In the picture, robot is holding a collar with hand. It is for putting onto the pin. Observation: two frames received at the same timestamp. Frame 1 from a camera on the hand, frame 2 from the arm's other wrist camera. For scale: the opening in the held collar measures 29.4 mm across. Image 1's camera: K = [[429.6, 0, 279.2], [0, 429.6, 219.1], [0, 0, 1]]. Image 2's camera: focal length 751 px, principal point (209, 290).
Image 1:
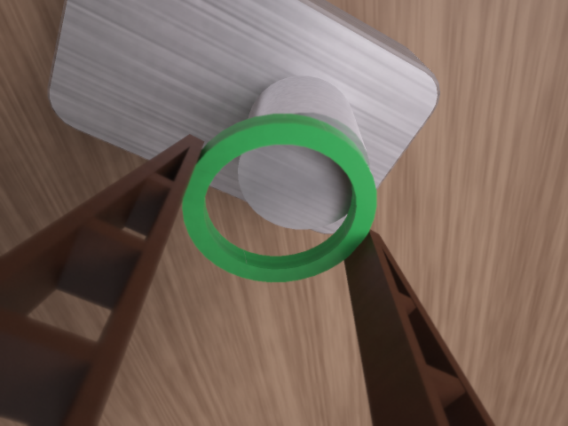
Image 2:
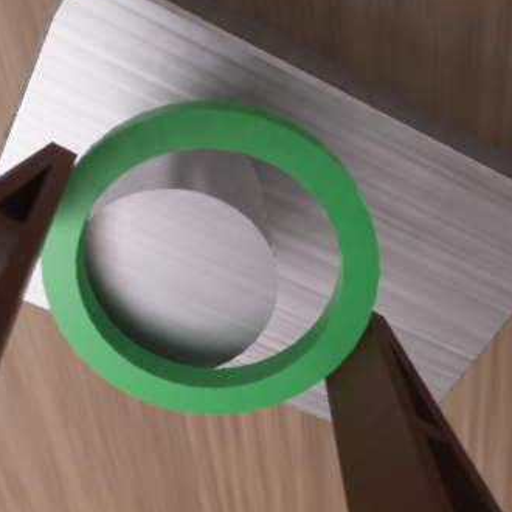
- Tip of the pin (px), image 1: (303, 176)
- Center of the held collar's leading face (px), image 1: (279, 201)
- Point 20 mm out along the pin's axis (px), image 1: (307, 236)
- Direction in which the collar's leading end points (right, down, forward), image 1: [-0.06, -0.60, 0.80]
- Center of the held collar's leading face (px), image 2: (210, 261)
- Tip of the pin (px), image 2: (170, 289)
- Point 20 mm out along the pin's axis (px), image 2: (165, 393)
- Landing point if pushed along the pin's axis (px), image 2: (209, 254)
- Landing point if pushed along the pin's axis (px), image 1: (279, 196)
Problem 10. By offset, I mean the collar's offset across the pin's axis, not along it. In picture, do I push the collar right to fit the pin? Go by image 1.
Yes
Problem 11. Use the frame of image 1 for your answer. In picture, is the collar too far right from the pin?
No
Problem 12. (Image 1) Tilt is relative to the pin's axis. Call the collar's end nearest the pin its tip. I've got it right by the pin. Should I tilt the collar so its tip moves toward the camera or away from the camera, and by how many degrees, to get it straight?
Tip away from the camera, 2.8°
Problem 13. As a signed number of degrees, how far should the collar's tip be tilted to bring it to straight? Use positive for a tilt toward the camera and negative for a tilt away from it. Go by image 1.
-2.8°
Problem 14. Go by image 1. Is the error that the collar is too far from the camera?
Yes
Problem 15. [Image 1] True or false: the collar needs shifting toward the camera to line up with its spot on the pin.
True
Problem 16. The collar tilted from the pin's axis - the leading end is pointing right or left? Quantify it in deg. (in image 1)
Left, 4.5 degrees
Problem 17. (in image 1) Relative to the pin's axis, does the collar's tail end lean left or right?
Right
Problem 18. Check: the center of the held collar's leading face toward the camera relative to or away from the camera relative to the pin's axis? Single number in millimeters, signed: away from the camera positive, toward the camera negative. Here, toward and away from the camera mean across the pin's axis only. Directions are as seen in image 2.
-4.8
